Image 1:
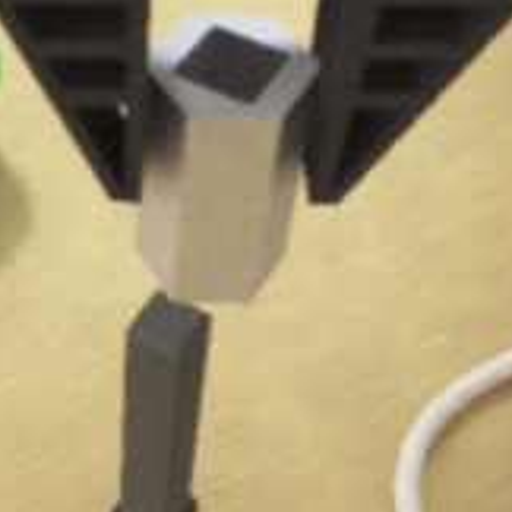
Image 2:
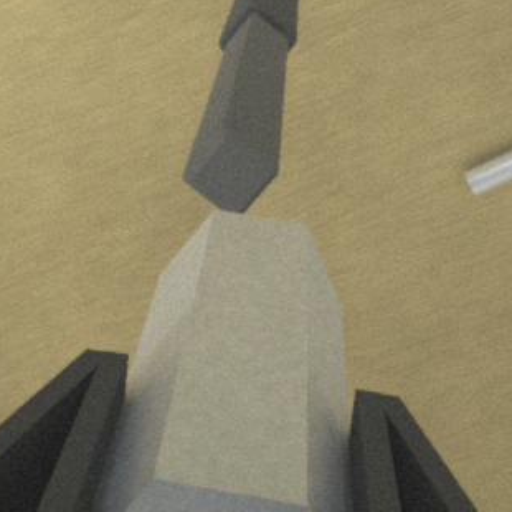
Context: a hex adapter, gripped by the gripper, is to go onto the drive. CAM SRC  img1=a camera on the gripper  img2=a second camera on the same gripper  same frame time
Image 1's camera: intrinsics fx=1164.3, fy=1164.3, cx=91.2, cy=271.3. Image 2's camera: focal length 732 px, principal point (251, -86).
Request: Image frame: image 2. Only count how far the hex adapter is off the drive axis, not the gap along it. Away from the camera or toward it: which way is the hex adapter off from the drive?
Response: away

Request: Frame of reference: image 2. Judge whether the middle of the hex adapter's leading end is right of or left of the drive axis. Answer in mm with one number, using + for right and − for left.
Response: 4

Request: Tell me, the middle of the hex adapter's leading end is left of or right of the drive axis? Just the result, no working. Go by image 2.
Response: right

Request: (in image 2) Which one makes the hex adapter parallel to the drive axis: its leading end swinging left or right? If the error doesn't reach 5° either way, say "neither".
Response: neither
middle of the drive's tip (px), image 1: (169, 319)
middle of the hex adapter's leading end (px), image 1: (209, 253)
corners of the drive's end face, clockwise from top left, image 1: (159, 289), (207, 313), (179, 351), (130, 326)
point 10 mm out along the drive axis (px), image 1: (172, 275)
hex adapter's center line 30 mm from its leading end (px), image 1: (230, 75)
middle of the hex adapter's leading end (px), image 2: (250, 287)
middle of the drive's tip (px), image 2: (229, 178)
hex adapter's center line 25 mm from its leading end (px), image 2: (224, 508)
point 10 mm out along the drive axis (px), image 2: (220, 221)
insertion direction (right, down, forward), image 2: [0.07, -0.14, 0.99]
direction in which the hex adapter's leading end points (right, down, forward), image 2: [0.07, -0.14, 0.99]
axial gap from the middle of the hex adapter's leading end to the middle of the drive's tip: 18 mm
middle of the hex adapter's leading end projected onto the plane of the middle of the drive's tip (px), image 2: (260, 200)
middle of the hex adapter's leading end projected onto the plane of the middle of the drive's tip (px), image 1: (200, 334)

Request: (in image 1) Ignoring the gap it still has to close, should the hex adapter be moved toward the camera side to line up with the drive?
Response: No

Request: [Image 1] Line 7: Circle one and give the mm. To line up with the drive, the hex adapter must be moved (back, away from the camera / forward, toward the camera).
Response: Back, away from the camera, 2 mm
